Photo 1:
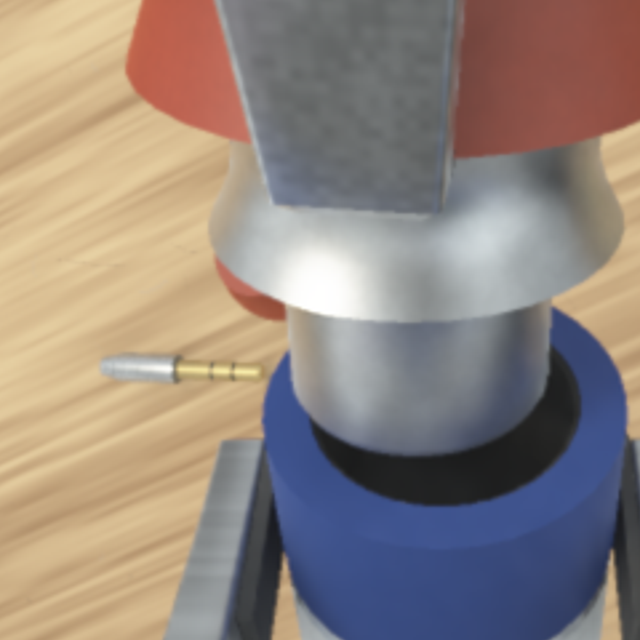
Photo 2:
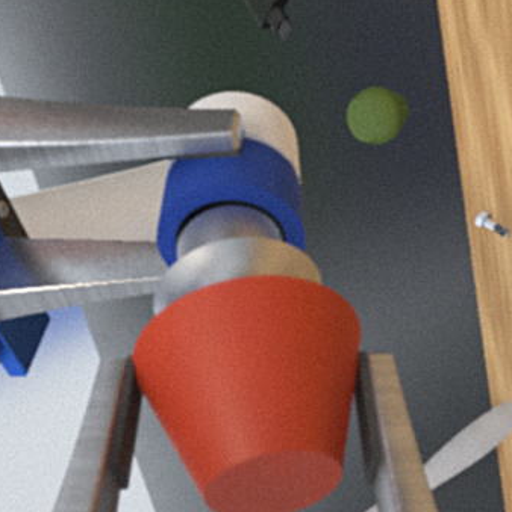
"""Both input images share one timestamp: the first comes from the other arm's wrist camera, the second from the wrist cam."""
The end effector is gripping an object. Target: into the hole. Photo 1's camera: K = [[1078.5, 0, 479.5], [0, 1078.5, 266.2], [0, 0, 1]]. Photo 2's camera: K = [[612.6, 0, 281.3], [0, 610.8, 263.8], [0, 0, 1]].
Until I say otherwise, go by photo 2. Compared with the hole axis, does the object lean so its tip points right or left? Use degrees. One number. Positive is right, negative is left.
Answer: -9
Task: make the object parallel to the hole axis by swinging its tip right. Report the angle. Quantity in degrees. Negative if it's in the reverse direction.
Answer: 9
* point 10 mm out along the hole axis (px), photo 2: (229, 275)
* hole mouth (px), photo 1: (445, 398)
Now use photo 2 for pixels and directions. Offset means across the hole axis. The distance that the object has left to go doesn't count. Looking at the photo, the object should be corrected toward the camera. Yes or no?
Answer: No
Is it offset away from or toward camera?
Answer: Toward
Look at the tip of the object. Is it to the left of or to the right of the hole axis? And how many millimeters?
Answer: left, 0.5 mm
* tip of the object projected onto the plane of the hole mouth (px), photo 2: (229, 236)
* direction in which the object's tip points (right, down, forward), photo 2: [-0.18, -0.69, 0.70]
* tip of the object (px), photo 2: (229, 244)
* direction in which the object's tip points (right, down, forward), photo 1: [-0.01, 0.87, 0.50]
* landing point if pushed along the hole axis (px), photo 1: (421, 398)
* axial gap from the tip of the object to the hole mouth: 2.6 mm
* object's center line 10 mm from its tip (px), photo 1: (419, 280)
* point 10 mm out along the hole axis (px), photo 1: (443, 314)
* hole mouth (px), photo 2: (231, 243)
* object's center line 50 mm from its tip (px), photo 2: (268, 456)
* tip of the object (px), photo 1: (420, 377)
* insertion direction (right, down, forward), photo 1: [0.00, 0.78, 0.63]
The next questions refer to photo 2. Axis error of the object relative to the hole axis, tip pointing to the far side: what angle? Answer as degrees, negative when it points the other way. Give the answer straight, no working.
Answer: 1
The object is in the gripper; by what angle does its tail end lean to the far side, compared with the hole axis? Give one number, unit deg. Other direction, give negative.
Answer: -1
